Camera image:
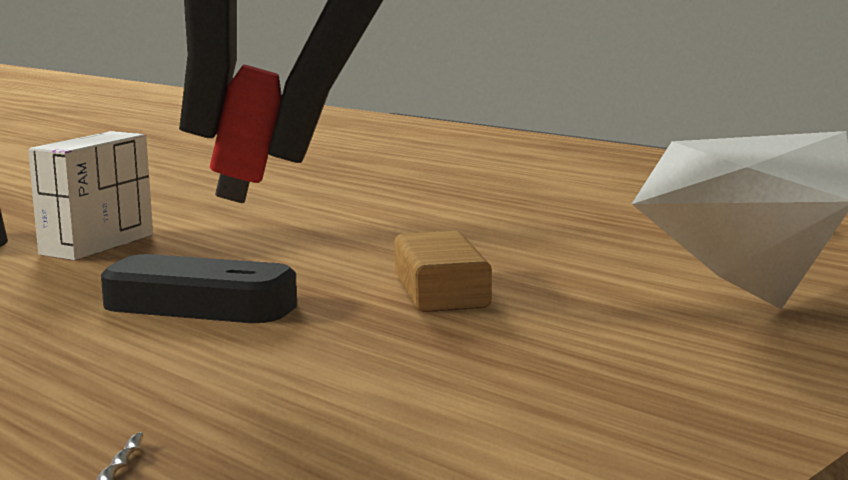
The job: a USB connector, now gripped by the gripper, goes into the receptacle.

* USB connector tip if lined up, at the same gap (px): [237, 197]
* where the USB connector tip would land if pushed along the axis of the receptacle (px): [233, 274]

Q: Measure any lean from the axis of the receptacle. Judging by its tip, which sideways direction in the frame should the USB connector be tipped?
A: Right

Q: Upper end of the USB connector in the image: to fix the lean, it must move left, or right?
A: left
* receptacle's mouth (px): [241, 271]

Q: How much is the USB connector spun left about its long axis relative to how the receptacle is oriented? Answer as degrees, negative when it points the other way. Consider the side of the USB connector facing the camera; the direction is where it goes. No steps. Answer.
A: -15.7

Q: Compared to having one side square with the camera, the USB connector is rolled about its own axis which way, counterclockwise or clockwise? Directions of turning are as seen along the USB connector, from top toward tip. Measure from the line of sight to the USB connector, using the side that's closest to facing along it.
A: clockwise
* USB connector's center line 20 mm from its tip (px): [246, 129]
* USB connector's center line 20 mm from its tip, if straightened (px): [225, 125]

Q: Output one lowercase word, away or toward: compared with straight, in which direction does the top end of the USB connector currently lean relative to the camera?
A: toward

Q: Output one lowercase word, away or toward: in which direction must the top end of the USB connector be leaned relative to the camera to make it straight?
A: away
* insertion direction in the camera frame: [0.01, 0.97, 0.25]

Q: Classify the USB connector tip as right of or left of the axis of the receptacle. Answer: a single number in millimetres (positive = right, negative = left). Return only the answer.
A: -2

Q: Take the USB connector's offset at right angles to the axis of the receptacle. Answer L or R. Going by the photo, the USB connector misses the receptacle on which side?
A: L
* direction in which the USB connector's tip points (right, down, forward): [-0.27, 0.91, 0.32]
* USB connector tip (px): [229, 199]

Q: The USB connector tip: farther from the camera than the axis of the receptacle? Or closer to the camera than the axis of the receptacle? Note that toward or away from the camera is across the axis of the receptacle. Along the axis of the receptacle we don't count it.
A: closer

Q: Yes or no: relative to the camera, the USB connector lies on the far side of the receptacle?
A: No
